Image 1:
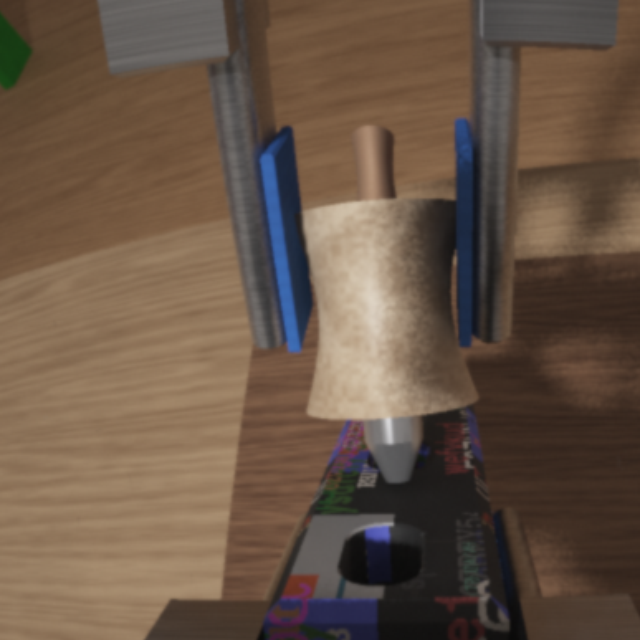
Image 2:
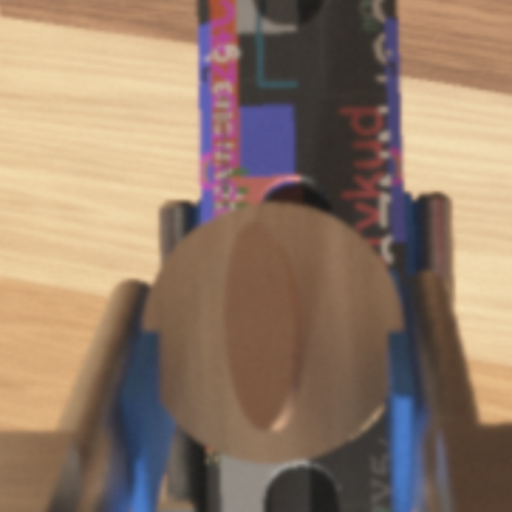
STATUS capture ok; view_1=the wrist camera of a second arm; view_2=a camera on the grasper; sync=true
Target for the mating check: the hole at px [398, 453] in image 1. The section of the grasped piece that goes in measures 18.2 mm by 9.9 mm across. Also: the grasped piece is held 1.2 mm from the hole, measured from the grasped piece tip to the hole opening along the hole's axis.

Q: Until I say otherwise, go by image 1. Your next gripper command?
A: Tilt the grasped piece's back end 2.4 degrees right and 6.1 degrees to the near side, pivoting on its leading end. Move the grasped piece 16 mm to the far side. Then slide it straight in.

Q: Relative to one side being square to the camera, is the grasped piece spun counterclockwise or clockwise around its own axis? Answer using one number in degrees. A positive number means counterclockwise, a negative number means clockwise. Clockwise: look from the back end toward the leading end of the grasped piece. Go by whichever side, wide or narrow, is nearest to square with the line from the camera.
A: -2.6

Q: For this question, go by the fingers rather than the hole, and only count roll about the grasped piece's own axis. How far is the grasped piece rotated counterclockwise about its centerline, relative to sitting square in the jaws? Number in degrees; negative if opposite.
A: 1.8
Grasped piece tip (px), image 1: (398, 476)
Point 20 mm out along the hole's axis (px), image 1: (394, 353)
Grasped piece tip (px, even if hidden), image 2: (303, 351)
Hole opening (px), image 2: (295, 243)
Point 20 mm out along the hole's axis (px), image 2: (290, 239)
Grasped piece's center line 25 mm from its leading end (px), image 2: (288, 342)
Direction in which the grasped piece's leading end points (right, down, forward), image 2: [0.09, 0.14, 0.99]
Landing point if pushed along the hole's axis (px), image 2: (303, 350)
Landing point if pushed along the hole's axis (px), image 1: (398, 483)
